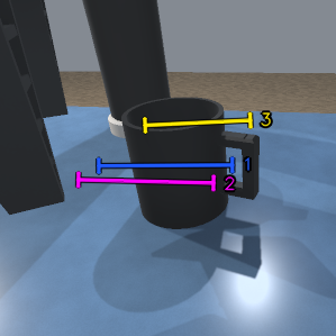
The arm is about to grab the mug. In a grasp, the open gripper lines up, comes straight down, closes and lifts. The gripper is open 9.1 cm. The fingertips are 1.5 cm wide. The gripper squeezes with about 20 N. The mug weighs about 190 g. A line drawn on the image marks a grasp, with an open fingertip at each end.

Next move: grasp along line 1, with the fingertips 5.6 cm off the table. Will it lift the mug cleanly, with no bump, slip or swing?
No.
